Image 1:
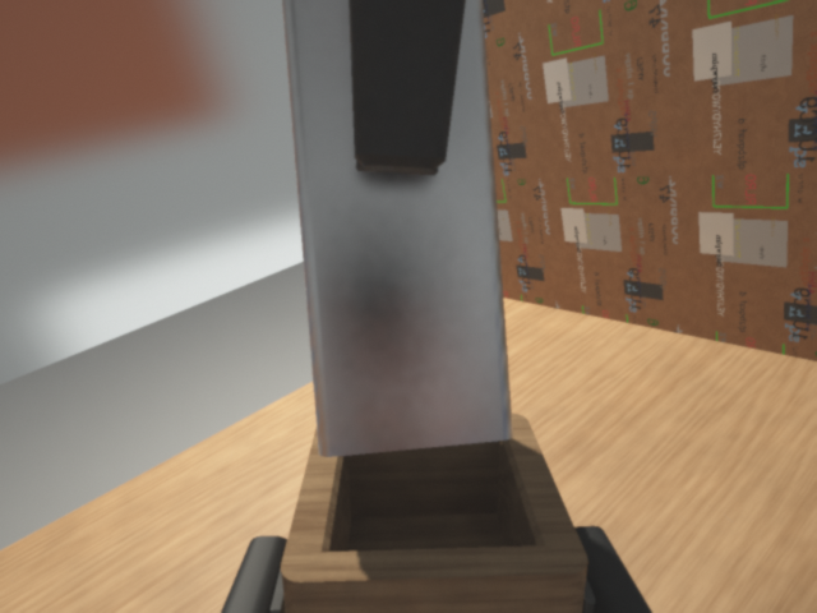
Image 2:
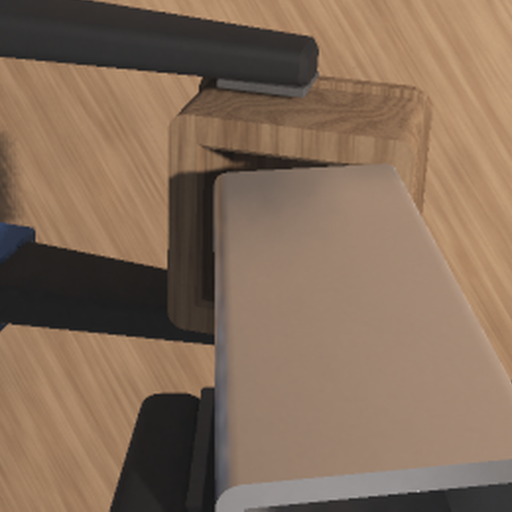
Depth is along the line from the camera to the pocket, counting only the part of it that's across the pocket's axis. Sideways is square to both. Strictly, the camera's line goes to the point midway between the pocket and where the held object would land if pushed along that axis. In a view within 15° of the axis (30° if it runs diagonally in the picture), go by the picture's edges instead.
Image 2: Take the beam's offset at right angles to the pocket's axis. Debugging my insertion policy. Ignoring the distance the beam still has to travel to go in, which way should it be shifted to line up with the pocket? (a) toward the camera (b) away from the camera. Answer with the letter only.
b
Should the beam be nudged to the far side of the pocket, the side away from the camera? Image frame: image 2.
Yes
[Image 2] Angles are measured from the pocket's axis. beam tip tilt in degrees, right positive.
-16
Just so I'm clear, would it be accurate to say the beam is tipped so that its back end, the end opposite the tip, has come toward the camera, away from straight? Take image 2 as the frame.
Yes
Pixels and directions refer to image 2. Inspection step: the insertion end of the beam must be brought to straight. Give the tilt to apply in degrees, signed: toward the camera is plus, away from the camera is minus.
8°
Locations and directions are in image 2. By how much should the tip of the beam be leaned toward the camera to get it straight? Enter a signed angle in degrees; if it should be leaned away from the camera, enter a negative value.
8°
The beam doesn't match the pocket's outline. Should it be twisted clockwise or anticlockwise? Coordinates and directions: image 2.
clockwise
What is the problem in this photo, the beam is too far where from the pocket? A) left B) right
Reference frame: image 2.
B
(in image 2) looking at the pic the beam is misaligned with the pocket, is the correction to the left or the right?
to the left
